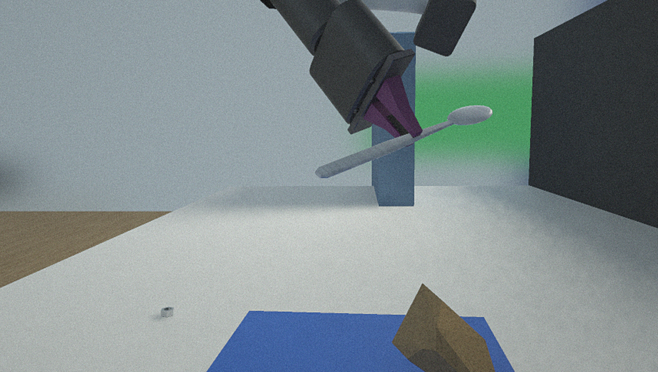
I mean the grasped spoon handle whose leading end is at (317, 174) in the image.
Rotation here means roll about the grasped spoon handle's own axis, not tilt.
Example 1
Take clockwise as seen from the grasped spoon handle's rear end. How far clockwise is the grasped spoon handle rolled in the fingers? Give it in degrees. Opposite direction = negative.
+31.3
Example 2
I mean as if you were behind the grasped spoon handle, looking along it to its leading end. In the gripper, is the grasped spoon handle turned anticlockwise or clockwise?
clockwise
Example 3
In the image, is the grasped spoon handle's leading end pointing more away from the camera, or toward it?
toward
